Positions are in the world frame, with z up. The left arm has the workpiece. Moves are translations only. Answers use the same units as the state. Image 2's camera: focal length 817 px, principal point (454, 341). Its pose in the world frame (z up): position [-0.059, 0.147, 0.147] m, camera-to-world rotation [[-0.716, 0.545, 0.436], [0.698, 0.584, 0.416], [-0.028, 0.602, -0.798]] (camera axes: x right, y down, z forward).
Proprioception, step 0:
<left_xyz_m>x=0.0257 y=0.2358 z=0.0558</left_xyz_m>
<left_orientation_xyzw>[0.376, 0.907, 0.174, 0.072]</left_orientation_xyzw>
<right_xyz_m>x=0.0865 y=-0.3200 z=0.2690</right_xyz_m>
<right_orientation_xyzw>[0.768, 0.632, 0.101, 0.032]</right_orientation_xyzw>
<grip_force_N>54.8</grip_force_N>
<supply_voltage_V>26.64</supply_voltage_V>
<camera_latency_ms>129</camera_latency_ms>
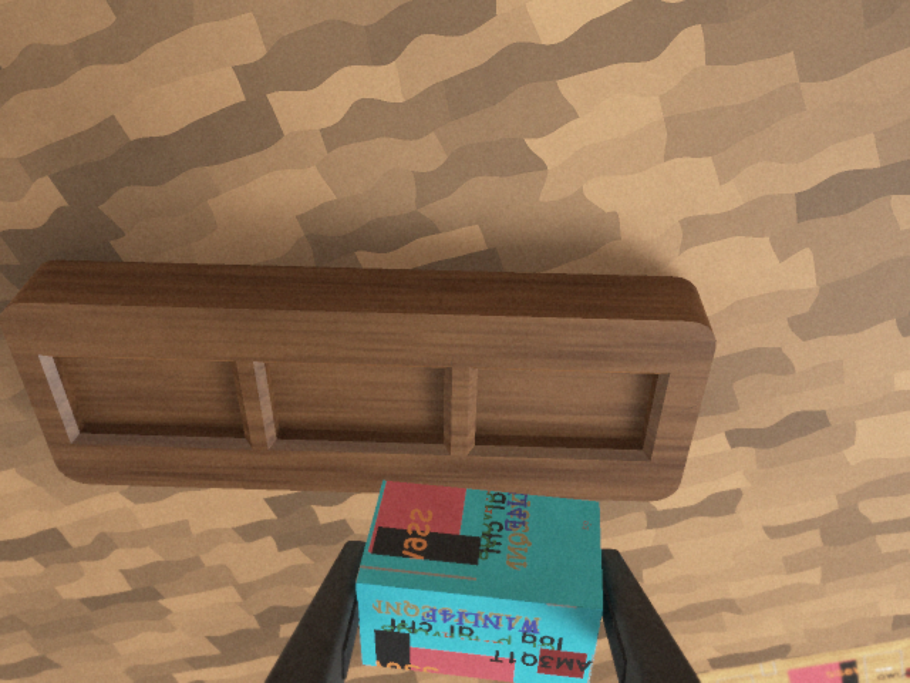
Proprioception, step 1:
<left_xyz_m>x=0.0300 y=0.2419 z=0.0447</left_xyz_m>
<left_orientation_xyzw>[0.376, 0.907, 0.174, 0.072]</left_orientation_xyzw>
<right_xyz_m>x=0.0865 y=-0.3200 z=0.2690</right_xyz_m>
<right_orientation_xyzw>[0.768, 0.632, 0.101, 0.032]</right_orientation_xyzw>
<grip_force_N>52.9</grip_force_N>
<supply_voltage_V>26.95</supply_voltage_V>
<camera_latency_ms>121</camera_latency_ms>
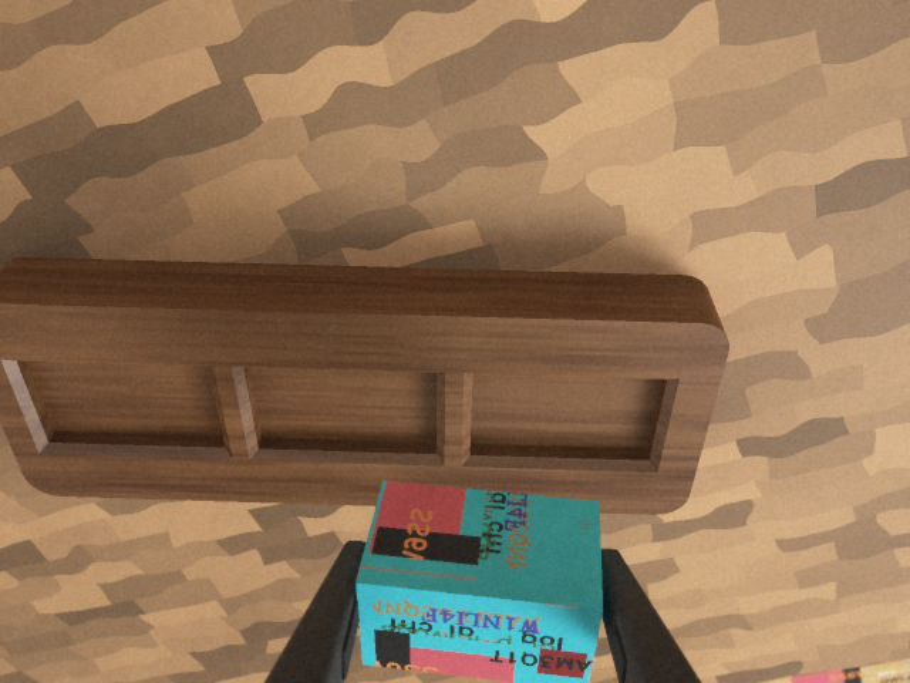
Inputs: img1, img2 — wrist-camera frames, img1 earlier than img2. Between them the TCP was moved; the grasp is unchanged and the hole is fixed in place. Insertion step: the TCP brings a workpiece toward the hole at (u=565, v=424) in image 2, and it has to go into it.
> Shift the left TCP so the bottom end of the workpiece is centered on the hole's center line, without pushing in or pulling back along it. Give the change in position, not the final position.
x=-0.0126 y=0.0127 z=0.0000
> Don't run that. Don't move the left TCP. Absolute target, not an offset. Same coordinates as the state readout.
x=0.0300 y=0.2419 z=0.0447
